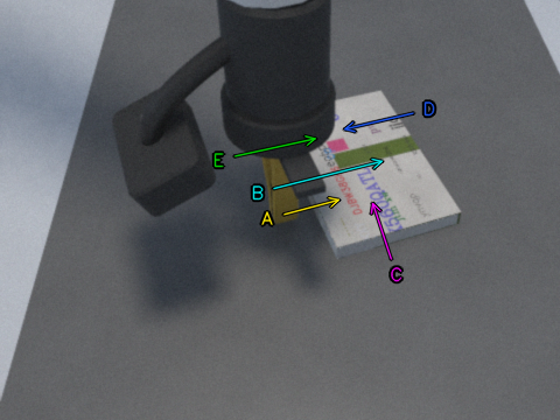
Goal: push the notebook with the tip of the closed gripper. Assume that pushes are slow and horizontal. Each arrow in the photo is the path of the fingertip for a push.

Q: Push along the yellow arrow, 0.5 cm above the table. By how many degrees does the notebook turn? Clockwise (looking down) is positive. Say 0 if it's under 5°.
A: -10

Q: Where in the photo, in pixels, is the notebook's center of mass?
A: (361, 165)
